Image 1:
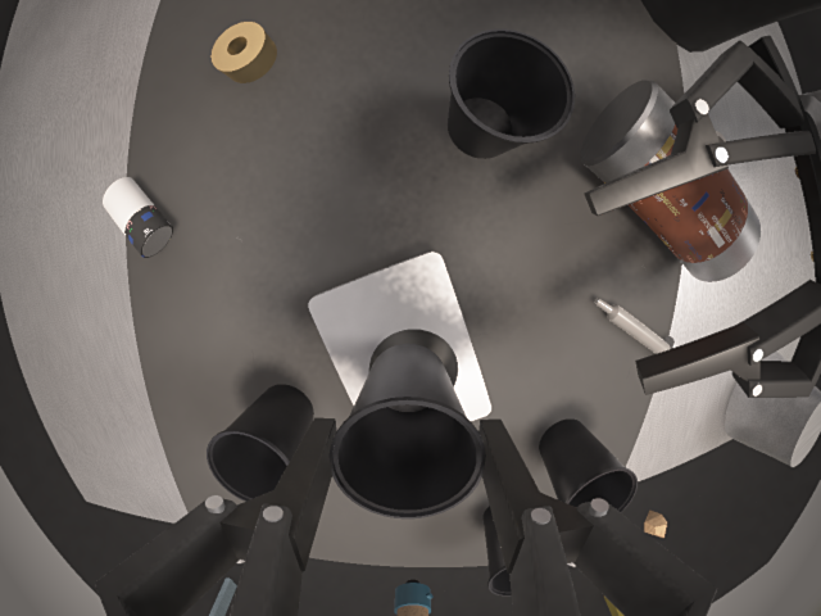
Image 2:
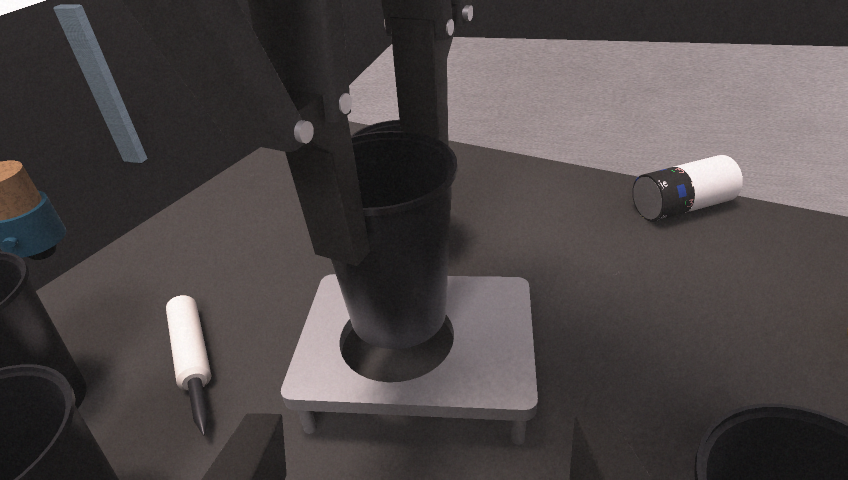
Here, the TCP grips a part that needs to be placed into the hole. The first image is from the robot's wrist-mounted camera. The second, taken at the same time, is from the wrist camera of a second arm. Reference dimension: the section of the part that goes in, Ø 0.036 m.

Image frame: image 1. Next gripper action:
It's lined up and straight, so slide it straight in.
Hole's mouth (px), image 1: (413, 371)
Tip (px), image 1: (408, 379)
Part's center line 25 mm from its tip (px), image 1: (407, 406)
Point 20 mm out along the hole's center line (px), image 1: (414, 390)
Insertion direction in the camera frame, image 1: [0.02, -0.27, 0.96]
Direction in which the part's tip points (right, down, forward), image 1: [0.02, -0.27, 0.96]
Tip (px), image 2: (398, 313)
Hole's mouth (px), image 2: (396, 336)
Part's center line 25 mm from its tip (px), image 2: (391, 262)
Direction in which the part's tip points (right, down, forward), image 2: [0.07, 0.78, 0.62]
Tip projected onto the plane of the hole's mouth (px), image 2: (400, 331)
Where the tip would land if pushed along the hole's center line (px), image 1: (408, 371)

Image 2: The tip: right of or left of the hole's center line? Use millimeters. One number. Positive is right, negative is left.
2

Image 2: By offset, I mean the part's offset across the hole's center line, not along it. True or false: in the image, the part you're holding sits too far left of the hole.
False
